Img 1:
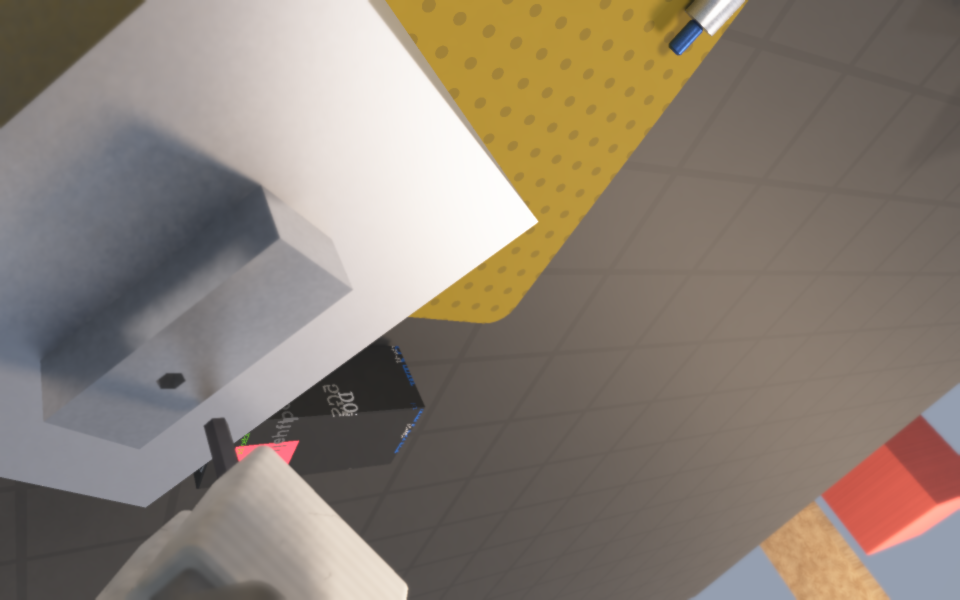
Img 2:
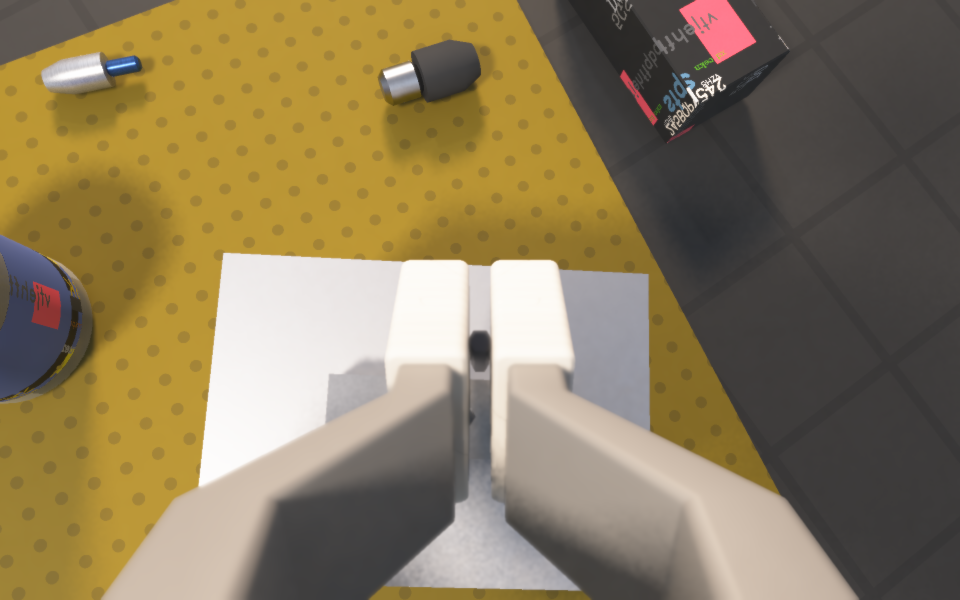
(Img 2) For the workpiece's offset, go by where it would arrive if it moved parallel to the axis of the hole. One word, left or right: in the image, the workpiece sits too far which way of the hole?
right
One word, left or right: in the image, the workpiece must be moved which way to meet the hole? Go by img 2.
left
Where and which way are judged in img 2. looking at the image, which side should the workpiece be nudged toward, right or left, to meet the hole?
left
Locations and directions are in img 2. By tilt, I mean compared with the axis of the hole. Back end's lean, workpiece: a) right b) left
b
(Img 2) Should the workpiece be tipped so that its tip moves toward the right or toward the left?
Its tip should move toward the left.
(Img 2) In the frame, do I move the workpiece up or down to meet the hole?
down
